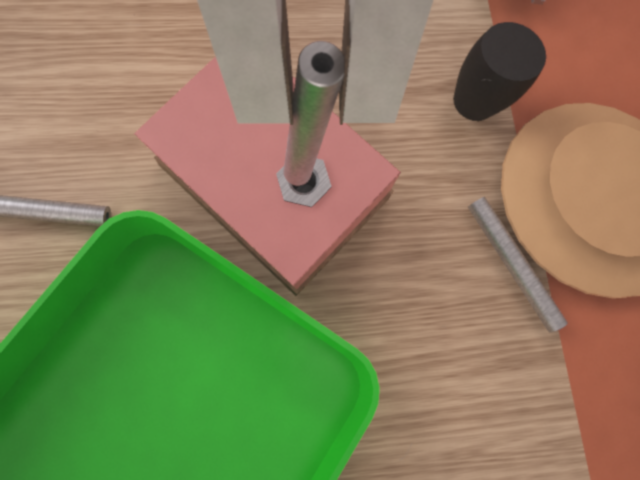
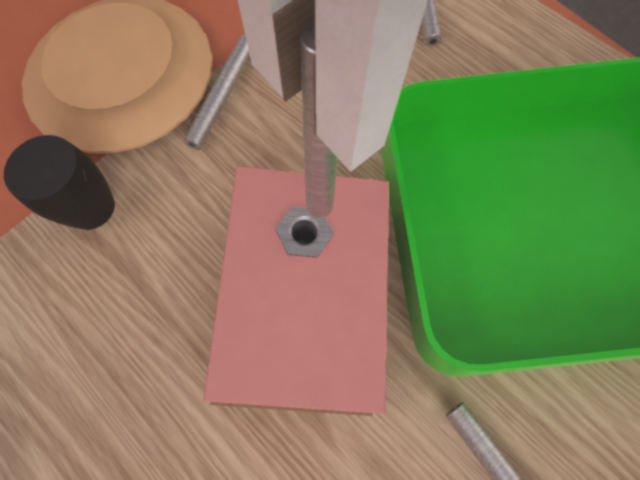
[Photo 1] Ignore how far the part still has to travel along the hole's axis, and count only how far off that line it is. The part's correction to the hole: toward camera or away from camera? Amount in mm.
Away from camera, 3.4 mm.
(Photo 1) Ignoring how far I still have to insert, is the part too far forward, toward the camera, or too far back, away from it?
It's too far forward.
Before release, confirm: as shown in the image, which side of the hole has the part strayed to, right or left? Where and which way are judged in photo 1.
Left
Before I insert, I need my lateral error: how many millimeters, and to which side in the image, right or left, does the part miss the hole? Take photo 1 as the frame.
1.9 mm, left
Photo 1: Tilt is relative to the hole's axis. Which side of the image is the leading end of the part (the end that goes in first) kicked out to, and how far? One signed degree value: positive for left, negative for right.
6.4°
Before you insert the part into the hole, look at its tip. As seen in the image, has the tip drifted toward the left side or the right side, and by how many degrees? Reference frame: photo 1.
The left side, 6.4 degrees
